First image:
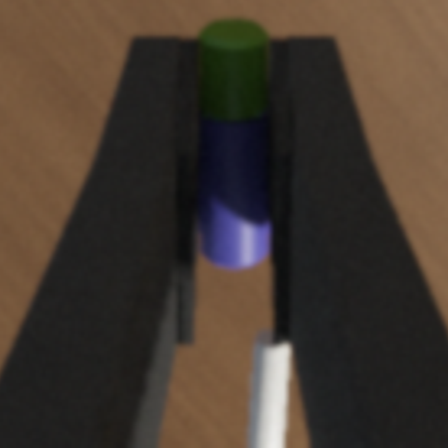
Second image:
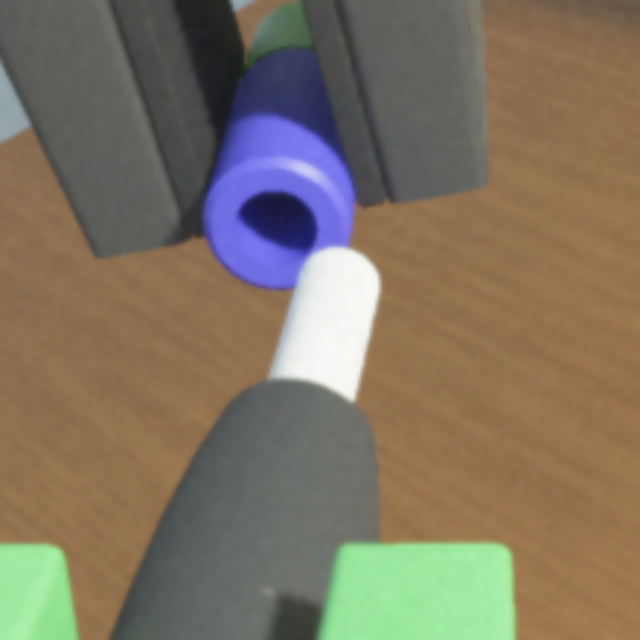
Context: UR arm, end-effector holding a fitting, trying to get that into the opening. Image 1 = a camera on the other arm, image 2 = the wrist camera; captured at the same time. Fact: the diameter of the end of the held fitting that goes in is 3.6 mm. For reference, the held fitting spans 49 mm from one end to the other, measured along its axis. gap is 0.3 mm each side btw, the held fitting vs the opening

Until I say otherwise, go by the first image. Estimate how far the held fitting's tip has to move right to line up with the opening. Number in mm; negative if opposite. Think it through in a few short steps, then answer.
Tip at (271, 338), opening at (233, 250)
Gap along the axis ≈ 9.3 mm
Pushed straight in, it lands at (272, 255)
Its miss has a component of 38.5 px right
Scale that way ≈ 9.7 px/mm
Offset = 38.5 / 9.7 = 4.0 mm
So: -4.0

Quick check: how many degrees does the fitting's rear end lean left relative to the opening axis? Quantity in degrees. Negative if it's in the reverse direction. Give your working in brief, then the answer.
Tip at (271, 338)
10 mm back along its center line: (266, 427)
If it were straight, that would be at (271, 426)
The difference has a component of 5.3 px left
At about 9.56 px/mm, that's 5.3 / 9.56 = 0.6 mm
Its rear end leans asin(0.6 / 10) = 3° that way, so its tip points right
So: 3

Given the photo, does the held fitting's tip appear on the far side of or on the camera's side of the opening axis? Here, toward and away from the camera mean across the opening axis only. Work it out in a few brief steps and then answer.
The first image: tip at (271, 338), opening at (233, 250)
The second image: tip at (339, 282), opening at (276, 228)
Let g be the gap along the axis, d the offset away from the first image's camera, and s the offset to the right in the first image
s ≈ 4.0 mm
In the first image it looks 8.5 mm out along the axis: 0.87 g - 0.5 d + 0.01 s = 8.5
In the second image it looks 1.8 mm out along the axis: 0.43 g + 0.81 d - 0.39 s = 1.8
Solving: g = 9.3 mm, d = -0.8 mm
So: camera's side
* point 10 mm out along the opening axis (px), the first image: (233, 340)
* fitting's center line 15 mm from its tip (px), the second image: (293, 454)
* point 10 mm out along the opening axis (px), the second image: (256, 321)
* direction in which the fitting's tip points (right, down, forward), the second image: [0.03, -0.49, 0.87]
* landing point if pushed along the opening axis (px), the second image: (350, 198)
